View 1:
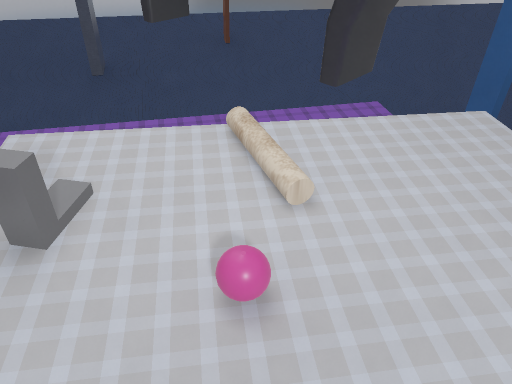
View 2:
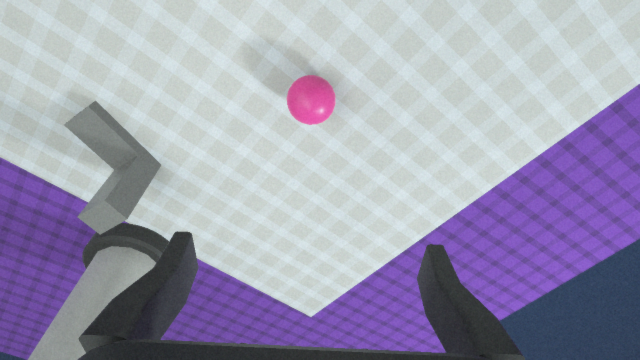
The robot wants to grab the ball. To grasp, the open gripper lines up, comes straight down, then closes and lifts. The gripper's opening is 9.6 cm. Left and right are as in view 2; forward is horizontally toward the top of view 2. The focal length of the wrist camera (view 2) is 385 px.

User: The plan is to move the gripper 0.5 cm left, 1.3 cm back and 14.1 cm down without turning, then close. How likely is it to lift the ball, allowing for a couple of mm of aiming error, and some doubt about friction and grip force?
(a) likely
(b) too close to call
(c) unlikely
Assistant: b

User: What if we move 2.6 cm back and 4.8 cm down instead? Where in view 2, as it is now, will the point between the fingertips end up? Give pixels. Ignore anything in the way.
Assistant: [313, 226]

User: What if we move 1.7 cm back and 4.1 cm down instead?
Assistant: [312, 221]
